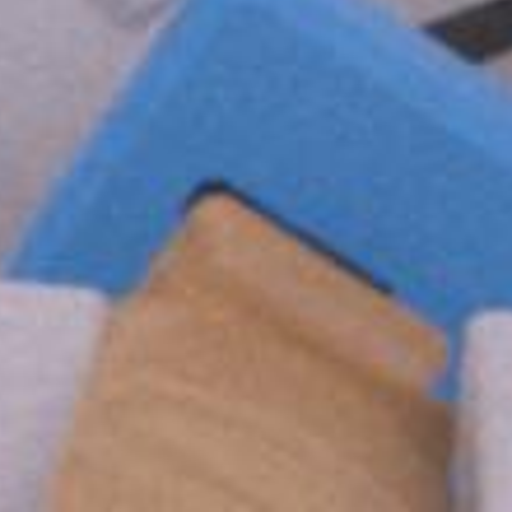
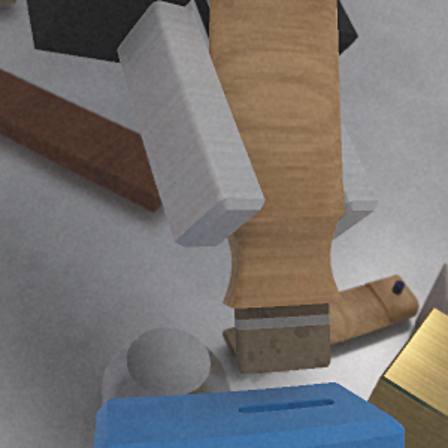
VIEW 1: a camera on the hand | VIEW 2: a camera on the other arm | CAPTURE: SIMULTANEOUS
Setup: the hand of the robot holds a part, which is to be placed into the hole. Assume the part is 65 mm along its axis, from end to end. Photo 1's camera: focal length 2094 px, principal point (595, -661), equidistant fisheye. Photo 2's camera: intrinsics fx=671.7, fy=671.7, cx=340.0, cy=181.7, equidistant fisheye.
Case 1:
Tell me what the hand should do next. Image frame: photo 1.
It's lined up and straight, so slide it straight in.

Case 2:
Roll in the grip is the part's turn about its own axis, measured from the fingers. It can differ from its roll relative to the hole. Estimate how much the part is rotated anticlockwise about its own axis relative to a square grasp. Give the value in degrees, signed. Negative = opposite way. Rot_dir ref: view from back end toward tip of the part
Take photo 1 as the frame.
-31
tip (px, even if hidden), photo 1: (287, 285)
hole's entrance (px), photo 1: (287, 258)
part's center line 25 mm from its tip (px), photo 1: (279, 458)
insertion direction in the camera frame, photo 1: [-0.13, 0.15, 0.98]
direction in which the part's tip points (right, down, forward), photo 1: [-0.13, 0.14, 0.98]
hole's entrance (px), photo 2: (286, 405)
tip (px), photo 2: (284, 368)
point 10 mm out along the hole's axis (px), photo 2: (283, 332)
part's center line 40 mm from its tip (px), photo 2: (275, 68)
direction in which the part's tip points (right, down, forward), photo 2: [0.03, 1.00, -0.07]
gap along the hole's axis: 5 mm
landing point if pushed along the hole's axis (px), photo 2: (286, 405)
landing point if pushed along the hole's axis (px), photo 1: (289, 258)
